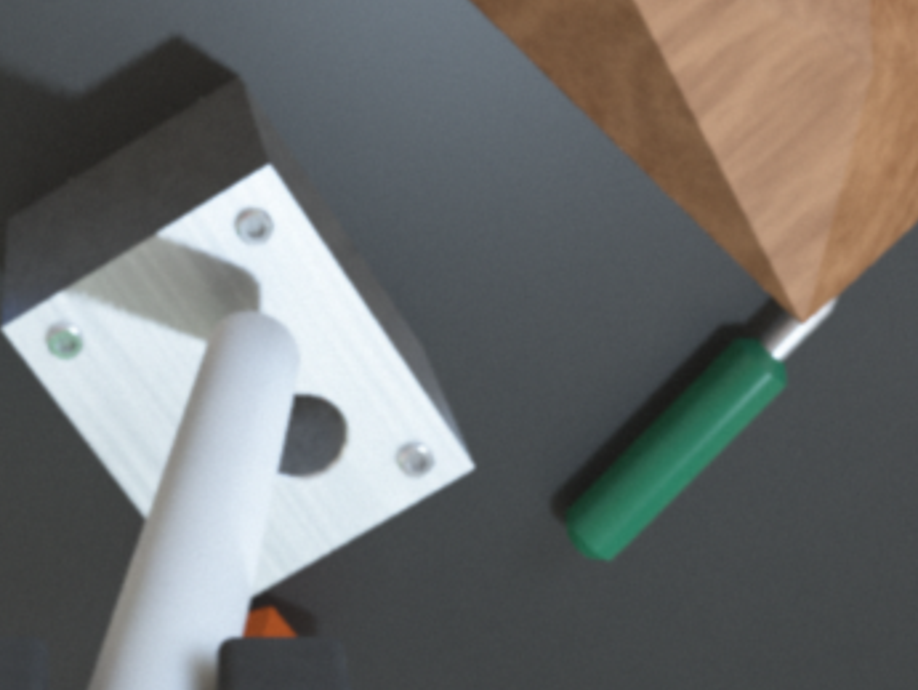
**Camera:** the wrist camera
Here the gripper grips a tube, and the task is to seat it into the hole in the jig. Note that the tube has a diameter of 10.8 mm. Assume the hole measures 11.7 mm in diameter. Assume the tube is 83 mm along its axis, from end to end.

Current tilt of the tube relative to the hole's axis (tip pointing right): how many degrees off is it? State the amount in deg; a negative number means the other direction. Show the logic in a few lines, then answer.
Tip at (253, 354)
50 mm back along its center line: (176, 629)
If it were straight, that would be at (326, 667)
The difference has a component of 136.2 px left
At about 11.87 px/mm, that's 136.2 / 11.87 = 11.5 mm
Its tail end leans asin(11.5 / 50) = 13° that way, so its tip points right
Answer: 13

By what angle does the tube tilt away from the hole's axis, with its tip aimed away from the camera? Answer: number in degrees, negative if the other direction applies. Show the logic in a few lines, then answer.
Tip at (253, 354)
50 mm back along its center line: (176, 629)
If it were straight, that would be at (326, 667)
The difference has a component of 58.1 px toward the camera
At about 9.94 px/mm, that's 58.1 / 9.94 = 5.8 mm
Its tail end leans asin(5.8 / 50) = 7° that way, so its tip points away from the camera
Answer: 7

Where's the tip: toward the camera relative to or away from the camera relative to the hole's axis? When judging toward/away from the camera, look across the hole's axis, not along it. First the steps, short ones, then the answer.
Tip at (253, 354), hole at (300, 437)
Gap along the axis ≈ 8.9 mm
Pushed straight in, it lands at (243, 316)
Its miss has a component of 131.4 px toward the camera
Scale that way ≈ 7.26 px/mm
Offset = 131.4 / 7.26 = 18.1 mm
Answer: Toward

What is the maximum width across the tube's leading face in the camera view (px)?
95 px

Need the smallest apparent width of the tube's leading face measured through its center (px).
85 px

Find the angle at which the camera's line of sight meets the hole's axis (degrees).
34 deg
